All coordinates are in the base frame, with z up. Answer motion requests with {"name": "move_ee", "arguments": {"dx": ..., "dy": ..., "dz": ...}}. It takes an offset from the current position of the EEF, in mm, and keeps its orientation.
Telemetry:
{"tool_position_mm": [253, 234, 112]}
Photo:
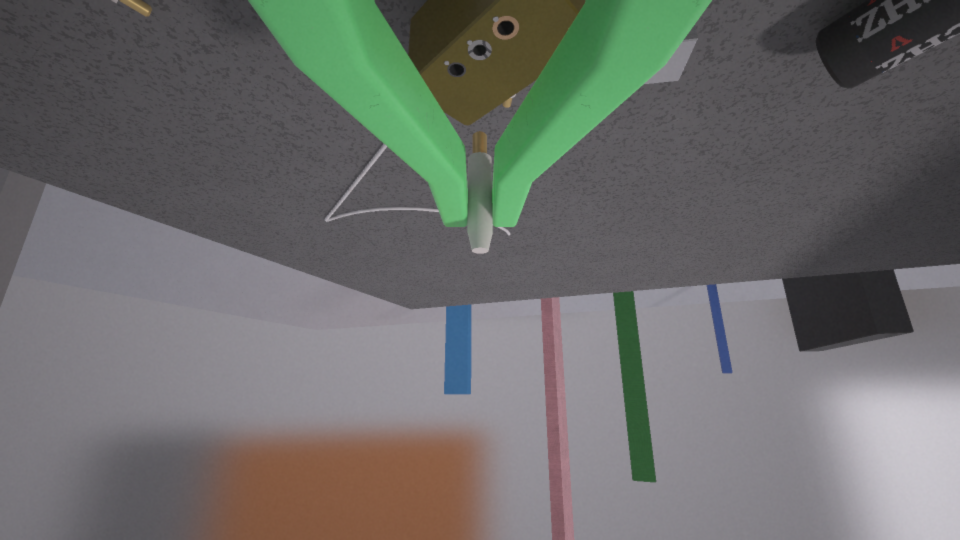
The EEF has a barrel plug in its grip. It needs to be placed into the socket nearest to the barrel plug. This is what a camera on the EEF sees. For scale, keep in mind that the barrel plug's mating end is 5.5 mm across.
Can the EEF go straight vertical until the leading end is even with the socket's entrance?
{"name": "move_ee", "arguments": {"dx": 0, "dy": 0, "dz": -42}}
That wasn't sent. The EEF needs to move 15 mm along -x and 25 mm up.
{"name": "move_ee", "arguments": {"dx": -15, "dy": 0, "dz": 25}}
